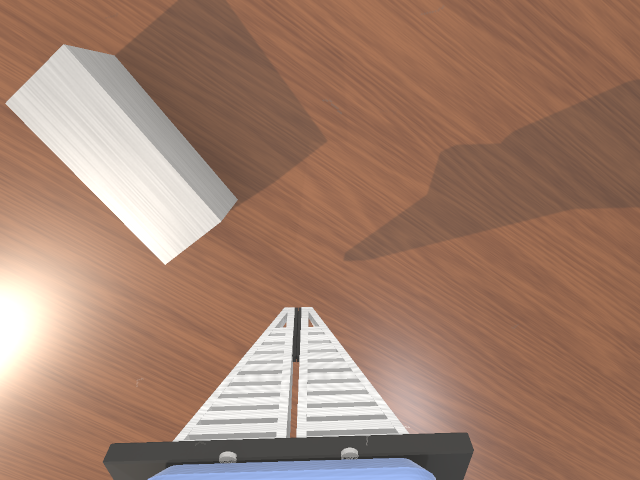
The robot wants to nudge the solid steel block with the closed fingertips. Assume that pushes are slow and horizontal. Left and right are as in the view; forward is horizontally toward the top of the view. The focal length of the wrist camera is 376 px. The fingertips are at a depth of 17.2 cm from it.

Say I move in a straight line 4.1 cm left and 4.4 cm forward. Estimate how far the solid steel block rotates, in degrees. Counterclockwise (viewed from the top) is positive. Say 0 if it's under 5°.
0

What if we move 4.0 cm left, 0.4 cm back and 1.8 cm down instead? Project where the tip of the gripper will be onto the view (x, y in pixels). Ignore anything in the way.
(220, 299)
